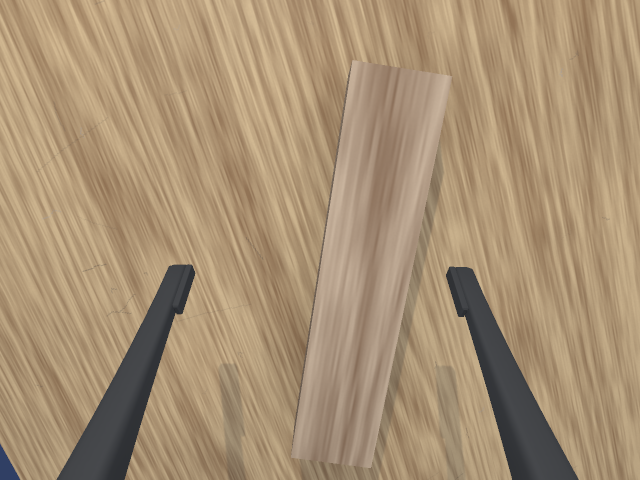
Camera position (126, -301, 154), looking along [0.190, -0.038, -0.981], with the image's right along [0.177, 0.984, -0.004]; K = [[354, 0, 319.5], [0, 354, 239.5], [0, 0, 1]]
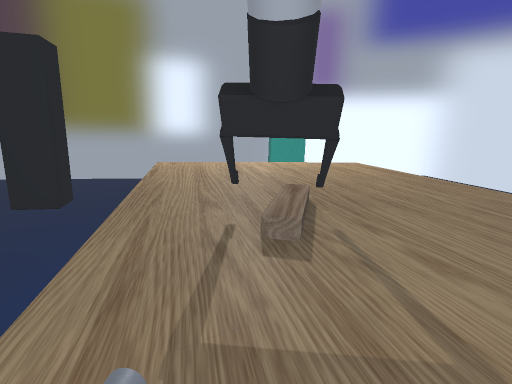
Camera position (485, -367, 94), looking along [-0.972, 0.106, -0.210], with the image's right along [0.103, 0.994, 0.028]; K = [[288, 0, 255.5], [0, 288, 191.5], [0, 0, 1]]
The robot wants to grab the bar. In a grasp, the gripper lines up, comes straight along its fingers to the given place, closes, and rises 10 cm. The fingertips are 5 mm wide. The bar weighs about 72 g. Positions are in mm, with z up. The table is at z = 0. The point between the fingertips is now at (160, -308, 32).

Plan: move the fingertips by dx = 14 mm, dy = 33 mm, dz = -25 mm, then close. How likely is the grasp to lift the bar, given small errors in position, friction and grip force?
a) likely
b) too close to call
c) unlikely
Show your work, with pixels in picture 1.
Open fingertips: (296, 271) and (506, 273)
Their height above the table: 8 mm
Way in: clear.
The fingers overlap it by 18 mm from their tips.
Width at the pads: 35 mm
Once gripped, the pads press on it head-on.
Weight: about 72 g
Center of mass: (359, 279)
The pads can hold that.
Answer: a

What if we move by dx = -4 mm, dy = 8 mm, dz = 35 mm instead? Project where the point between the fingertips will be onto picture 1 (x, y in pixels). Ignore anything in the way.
(348, 284)

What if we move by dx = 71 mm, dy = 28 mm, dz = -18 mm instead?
(411, 399)

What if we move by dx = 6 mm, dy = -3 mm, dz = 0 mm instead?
(315, 287)

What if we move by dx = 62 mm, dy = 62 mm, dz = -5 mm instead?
(501, 389)

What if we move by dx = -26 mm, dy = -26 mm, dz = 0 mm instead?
(232, 209)

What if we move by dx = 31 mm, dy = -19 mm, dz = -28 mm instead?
(291, 323)
